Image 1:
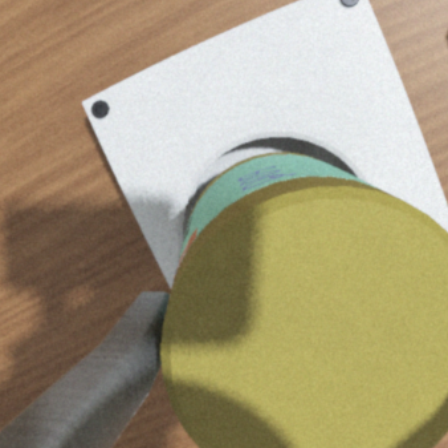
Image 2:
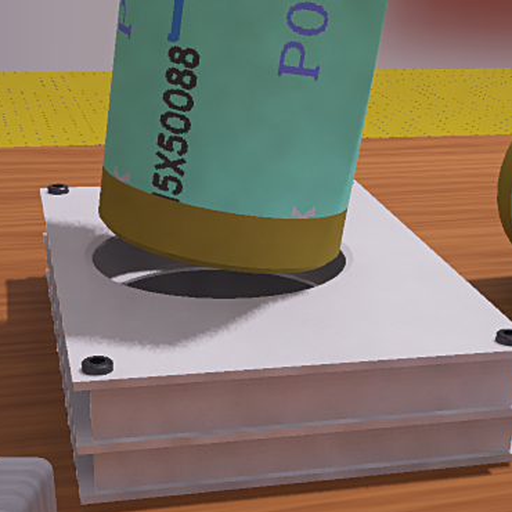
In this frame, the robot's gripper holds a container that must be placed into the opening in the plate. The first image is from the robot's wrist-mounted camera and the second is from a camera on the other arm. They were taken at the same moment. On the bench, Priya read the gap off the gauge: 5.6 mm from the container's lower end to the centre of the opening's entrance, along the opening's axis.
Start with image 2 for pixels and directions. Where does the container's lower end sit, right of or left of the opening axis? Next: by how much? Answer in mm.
0.2 mm left
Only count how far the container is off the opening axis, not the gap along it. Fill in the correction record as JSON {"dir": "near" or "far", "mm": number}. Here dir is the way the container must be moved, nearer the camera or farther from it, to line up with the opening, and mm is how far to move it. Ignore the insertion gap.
{"dir": "far", "mm": 2.6}
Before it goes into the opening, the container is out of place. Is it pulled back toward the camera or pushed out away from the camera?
Pulled back
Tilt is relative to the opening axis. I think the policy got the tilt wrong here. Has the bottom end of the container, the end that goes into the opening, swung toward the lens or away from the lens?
toward
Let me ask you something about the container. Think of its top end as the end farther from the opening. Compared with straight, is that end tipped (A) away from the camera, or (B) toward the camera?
A
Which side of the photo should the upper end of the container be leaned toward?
The left.
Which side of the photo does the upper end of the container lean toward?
The right.
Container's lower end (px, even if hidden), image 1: [279, 245]
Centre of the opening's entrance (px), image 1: [278, 234]
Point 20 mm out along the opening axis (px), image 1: [276, 250]
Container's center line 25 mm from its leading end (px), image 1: [287, 263]
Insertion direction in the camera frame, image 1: [0.00, -0.31, 0.95]
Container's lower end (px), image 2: [219, 235]
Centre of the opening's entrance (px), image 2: [220, 252]
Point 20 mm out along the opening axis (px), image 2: [220, 181]
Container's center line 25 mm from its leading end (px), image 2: [233, 144]
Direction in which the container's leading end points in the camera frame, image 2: [-0.19, 0.90, 0.39]
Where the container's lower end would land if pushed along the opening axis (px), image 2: [219, 255]
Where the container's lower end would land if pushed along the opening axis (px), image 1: [279, 241]
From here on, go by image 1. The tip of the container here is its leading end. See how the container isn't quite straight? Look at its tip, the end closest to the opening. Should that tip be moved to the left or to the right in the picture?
Right
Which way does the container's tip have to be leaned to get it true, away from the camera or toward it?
Toward
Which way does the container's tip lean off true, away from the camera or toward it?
Away
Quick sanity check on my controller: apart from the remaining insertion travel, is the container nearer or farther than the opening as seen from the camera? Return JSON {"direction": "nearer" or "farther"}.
{"direction": "farther"}
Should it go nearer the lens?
Yes
